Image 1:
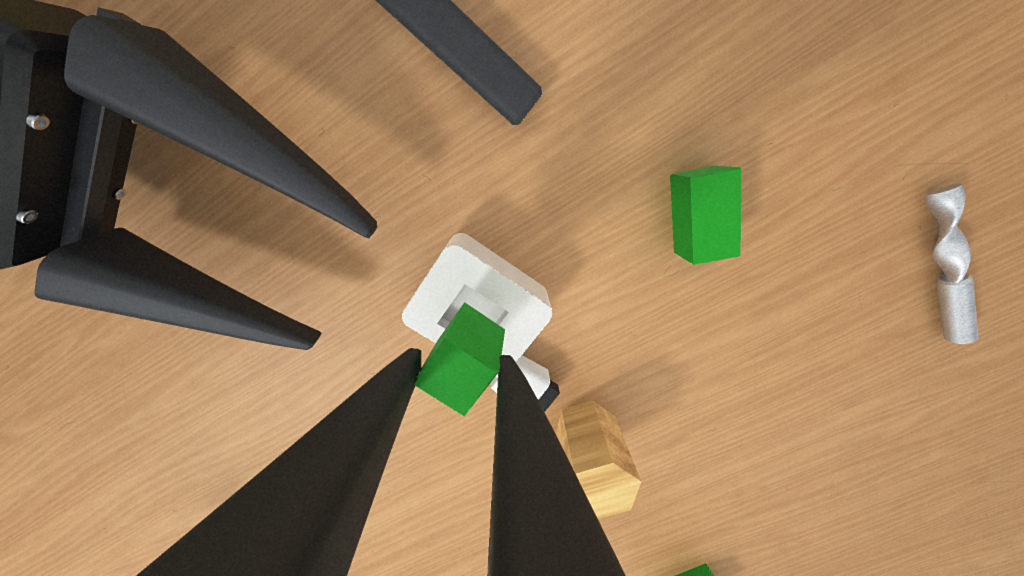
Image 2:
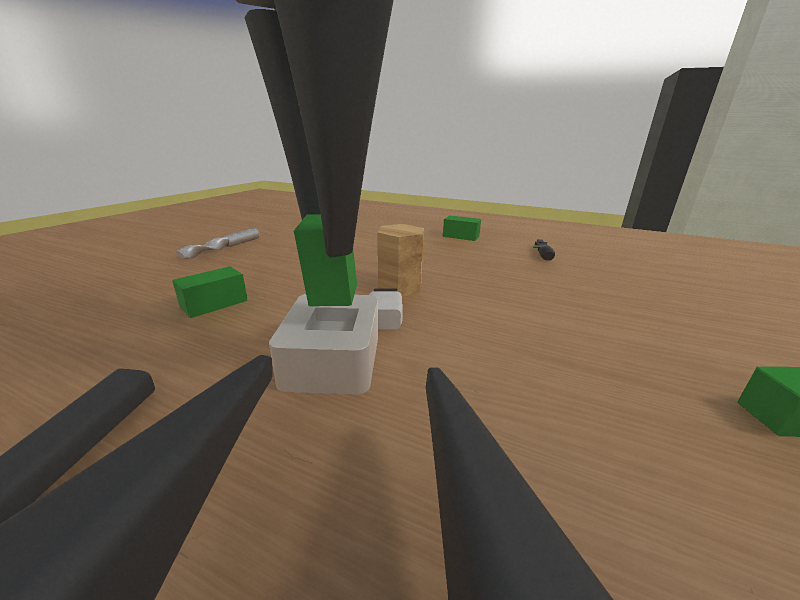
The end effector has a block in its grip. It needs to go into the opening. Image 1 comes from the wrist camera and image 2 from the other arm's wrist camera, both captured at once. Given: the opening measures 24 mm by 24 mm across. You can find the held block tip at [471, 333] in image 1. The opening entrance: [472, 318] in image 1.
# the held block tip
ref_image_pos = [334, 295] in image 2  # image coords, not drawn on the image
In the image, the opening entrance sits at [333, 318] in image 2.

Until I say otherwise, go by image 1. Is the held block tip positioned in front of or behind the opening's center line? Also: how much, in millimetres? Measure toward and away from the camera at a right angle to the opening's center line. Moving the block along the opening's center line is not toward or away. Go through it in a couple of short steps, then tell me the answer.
Image 1: leading end at [471, 333], opening at [472, 318]
Image 2: leading end at [334, 295], opening at [333, 318]
Let g be the gap along the axis, d the offset away from image 1's camera, and s the offset to the right in image 1
s ≈ 1.0 mm
In image 1 it looks 6.8 mm out along the axis: 0.43 g + 0.9 d - 0.01 s = 6.8
In image 2 it looks 11.4 mm out along the axis: 0.88 g + 0.08 d + 0.47 s = 11.4
Solving: g = 12.3 mm, d = 1.7 mm
So: 1.7 mm behind
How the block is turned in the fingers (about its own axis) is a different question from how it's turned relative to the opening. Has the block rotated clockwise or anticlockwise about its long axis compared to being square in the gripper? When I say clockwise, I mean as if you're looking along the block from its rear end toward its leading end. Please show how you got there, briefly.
Across its leading end, its midline runs from [452, 321] to [490, 346]
Square in the fingers, that would run from [448, 331] to [494, 336]
So it's rolled about 30° clockwise
So: Clockwise
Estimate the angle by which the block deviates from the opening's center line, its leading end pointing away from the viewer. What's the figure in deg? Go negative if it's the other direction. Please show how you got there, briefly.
Leading end at [471, 333]
30 mm back along its center line: [459, 366]
If it were straight, that would be at [463, 373]
The difference has a component of 5.9 px toward the viewer
At about 2.43 px/mm, that's 5.9 / 2.43 = 2.4 mm
Its rear end leans asin(2.4 / 30) = 5° that way, so its leading end points away from the viewer
So: 5
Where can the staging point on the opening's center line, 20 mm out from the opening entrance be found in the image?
[468, 338]
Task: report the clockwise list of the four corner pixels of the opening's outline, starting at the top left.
[464, 283], [508, 312], [479, 349], [436, 323]
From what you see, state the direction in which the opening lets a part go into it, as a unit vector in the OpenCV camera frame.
[-0.01, -0.35, 0.94]
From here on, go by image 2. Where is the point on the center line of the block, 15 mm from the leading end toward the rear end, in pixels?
[330, 269]
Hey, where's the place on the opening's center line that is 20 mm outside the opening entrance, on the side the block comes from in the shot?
[330, 283]
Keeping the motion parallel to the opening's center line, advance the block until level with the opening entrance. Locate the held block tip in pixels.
[335, 317]
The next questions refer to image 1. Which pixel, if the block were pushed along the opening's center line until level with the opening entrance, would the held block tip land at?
[474, 321]
